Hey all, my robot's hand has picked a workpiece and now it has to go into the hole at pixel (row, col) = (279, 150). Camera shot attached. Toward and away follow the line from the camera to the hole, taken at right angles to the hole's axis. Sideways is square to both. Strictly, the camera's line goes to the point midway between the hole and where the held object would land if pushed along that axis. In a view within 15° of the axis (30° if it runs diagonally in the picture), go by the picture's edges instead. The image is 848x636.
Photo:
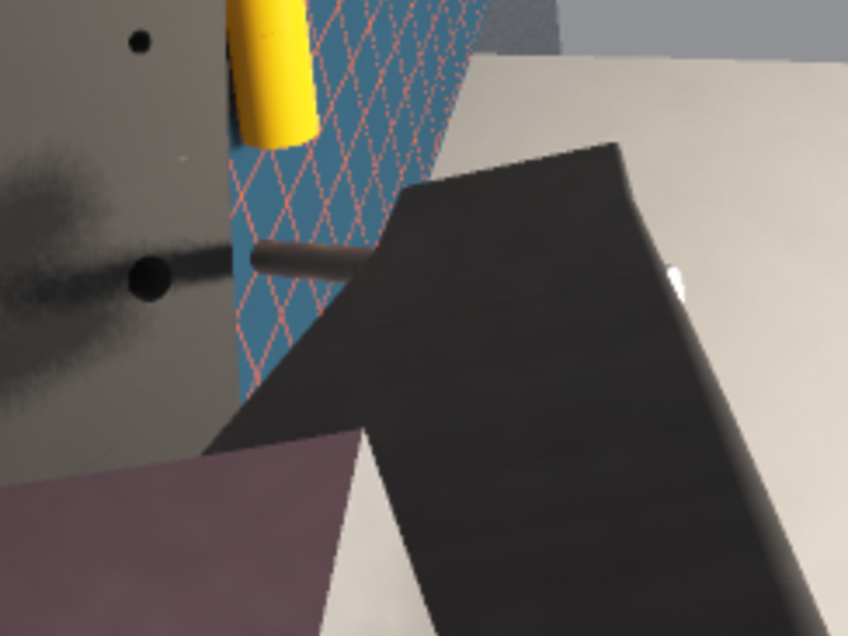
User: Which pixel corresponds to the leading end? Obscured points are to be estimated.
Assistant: x=263, y=257
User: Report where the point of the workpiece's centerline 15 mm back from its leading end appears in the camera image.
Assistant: x=322, y=262
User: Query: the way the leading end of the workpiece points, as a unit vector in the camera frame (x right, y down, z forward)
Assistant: [-0.69, 0.00, 0.73]
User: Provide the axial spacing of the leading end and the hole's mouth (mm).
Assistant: 1
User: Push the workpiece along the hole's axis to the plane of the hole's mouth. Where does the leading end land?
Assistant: x=261, y=256
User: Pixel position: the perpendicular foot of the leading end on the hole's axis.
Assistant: x=151, y=279
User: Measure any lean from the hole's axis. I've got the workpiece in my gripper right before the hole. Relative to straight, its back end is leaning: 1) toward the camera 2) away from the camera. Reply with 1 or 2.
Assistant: 2
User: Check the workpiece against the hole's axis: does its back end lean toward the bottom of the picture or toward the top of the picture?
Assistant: up
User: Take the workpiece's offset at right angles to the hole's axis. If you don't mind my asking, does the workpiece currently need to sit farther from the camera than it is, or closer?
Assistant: closer
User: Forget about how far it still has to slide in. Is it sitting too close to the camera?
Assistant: No
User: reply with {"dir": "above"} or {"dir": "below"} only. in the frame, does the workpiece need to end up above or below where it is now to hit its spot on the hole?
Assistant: {"dir": "below"}
